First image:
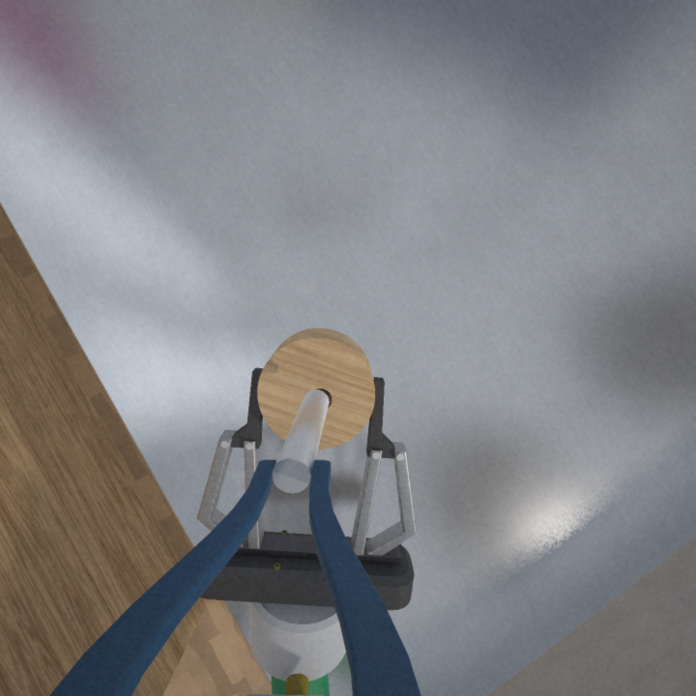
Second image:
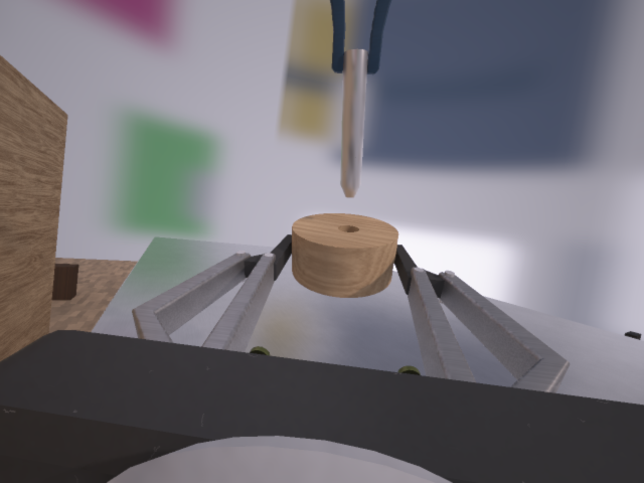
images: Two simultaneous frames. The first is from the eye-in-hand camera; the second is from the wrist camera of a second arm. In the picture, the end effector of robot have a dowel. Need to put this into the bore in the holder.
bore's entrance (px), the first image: [320, 399]
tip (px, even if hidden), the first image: [317, 396]
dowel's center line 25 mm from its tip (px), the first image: [311, 415]
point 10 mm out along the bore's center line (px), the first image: [319, 406]
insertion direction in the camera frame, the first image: [0.00, -0.23, 0.97]
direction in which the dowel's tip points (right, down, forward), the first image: [0.04, -0.22, 0.97]
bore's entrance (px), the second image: [348, 228]
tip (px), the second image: [350, 196]
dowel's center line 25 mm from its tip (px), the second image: [351, 155]
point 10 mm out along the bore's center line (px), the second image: [349, 213]
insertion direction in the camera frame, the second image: [-0.04, 0.93, 0.37]
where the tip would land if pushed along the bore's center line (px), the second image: [347, 224]
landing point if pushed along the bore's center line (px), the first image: [320, 385]
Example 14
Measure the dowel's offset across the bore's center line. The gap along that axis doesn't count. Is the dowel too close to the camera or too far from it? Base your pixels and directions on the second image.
Too far
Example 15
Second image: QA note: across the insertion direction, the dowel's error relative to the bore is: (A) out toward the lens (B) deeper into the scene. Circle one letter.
B
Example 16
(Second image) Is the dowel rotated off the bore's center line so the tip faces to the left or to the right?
right
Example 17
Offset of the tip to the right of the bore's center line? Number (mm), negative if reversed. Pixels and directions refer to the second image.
-1
